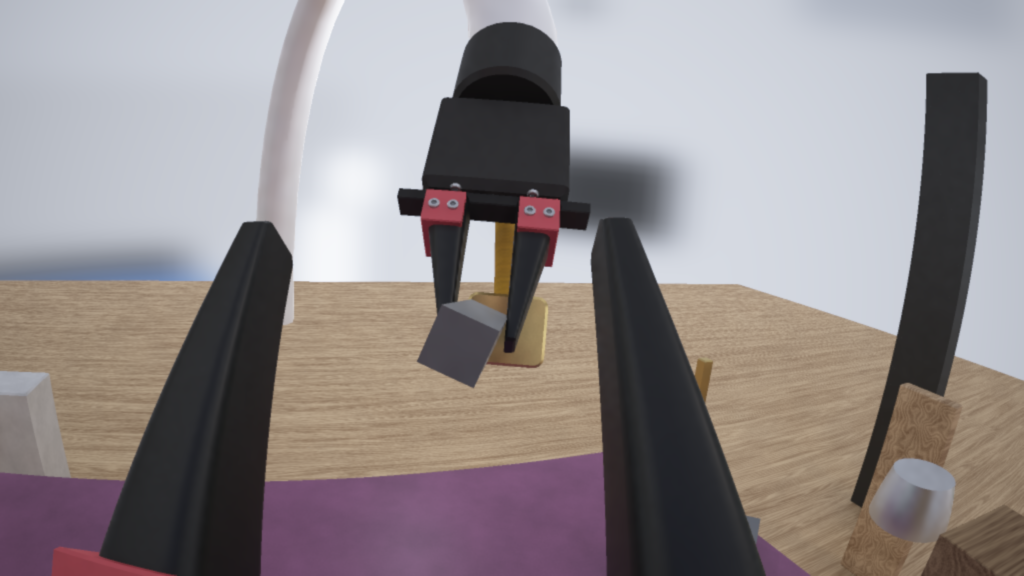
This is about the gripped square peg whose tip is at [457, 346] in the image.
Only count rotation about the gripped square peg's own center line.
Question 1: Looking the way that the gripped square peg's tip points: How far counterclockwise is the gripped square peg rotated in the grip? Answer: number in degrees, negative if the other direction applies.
19.5
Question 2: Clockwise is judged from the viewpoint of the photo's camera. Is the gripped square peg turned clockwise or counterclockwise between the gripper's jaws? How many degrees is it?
19.5 degrees clockwise
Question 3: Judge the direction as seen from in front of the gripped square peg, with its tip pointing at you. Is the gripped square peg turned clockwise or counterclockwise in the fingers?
Clockwise
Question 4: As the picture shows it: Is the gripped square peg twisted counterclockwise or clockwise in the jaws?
Clockwise
